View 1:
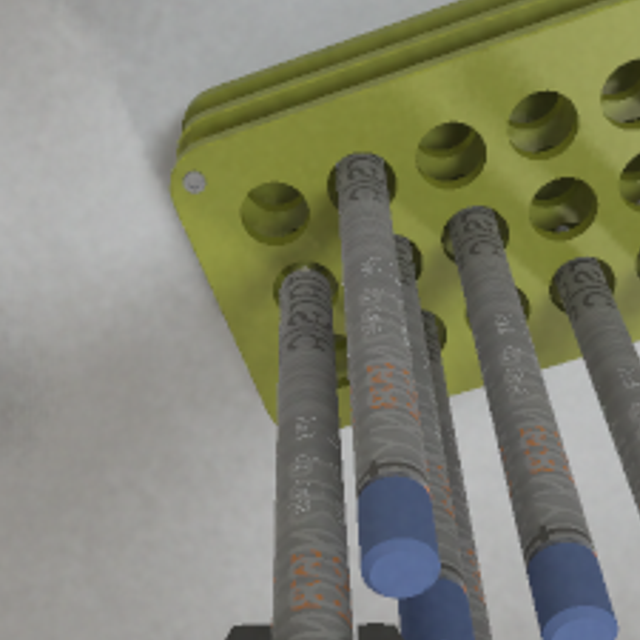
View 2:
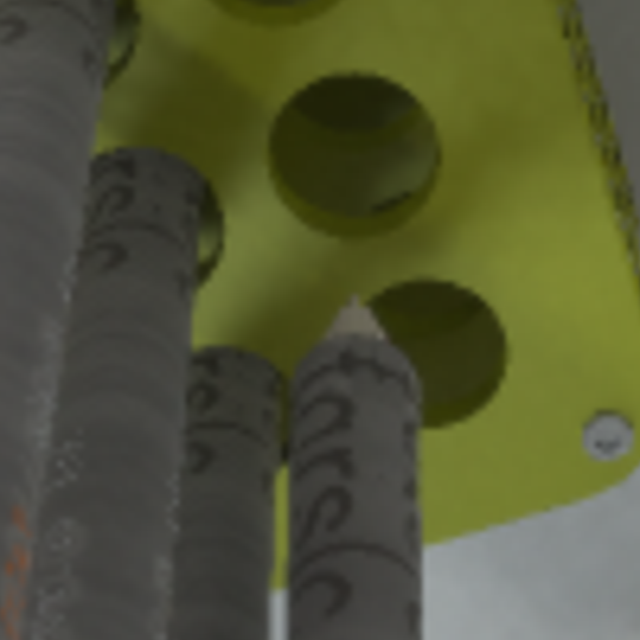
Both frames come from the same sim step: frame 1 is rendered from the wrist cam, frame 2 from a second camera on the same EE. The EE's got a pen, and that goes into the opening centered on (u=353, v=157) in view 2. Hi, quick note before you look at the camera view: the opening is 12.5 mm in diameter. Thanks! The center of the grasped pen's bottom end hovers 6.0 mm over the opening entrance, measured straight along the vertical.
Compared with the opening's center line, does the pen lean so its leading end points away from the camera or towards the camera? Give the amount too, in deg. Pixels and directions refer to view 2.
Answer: towards, 5.1°
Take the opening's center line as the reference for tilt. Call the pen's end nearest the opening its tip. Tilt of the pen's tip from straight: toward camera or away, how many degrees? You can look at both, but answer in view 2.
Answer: Toward, 5.1°
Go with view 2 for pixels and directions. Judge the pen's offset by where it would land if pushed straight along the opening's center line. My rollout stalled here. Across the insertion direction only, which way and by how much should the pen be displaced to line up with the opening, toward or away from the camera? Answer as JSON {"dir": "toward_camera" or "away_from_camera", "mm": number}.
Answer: {"dir": "toward_camera", "mm": 7.8}
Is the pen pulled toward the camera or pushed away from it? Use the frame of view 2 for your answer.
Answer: pushed
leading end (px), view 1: (305, 268)
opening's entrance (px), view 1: (305, 291)
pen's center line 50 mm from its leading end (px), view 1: (307, 402)
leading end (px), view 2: (355, 299)
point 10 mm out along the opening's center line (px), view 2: (354, 221)
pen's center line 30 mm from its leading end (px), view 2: (354, 560)
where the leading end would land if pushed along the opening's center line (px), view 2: (355, 260)
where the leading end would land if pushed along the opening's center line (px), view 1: (305, 253)
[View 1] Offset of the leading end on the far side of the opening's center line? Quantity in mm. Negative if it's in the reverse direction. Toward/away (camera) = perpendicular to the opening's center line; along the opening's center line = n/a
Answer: -7.8
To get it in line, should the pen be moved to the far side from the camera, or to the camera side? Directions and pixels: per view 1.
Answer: To the far side from the camera, 7.8 mm.
